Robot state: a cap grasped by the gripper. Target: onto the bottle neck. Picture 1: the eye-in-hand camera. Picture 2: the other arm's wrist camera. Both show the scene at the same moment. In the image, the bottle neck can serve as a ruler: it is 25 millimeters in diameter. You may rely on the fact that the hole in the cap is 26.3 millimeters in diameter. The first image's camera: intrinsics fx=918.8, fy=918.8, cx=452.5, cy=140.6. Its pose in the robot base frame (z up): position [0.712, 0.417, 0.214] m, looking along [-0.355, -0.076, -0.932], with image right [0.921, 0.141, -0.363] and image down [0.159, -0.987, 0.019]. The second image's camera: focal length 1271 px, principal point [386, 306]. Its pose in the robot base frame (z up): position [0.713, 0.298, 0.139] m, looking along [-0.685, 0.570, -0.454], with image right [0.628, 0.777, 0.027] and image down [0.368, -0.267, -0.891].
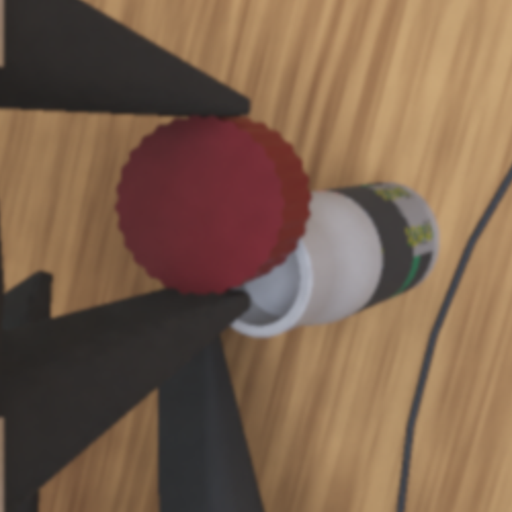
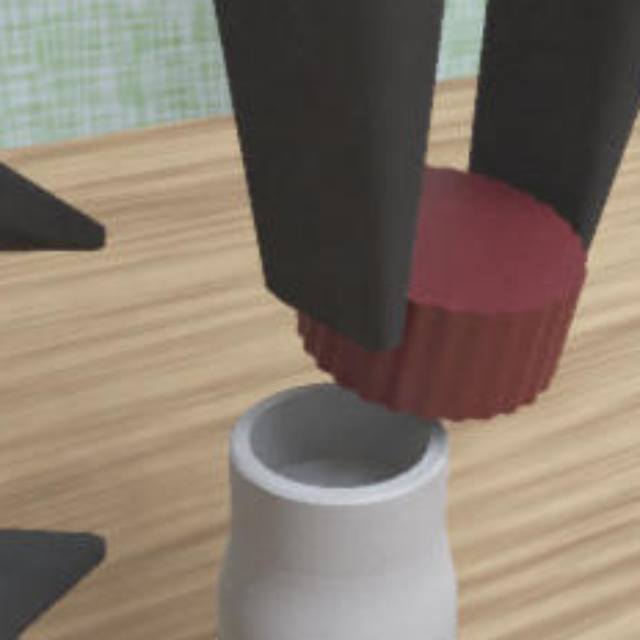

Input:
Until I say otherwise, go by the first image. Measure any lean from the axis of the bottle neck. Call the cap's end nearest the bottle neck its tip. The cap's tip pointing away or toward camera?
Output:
away
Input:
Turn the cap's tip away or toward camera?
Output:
toward
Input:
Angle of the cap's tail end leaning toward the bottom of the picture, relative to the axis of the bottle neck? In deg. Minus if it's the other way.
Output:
2
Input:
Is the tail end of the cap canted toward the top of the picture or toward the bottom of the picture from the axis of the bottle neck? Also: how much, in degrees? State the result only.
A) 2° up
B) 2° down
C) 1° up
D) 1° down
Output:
B
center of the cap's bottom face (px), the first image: [232, 198]
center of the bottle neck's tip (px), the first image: [255, 274]
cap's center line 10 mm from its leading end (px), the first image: [209, 203]
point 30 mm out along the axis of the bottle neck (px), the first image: [153, 302]
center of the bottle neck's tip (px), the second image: [339, 435]
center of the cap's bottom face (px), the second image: [427, 335]
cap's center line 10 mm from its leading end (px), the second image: [443, 265]
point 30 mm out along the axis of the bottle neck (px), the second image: [342, 188]
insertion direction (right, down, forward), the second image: [-0.03, 0.89, 0.45]
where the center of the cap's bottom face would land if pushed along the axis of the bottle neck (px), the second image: [424, 385]
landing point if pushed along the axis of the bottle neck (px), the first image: [252, 196]
